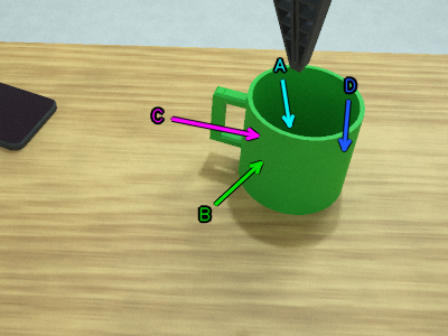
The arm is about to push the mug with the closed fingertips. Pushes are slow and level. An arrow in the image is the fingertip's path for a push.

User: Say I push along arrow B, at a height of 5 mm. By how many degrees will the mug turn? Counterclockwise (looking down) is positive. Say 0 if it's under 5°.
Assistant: -18
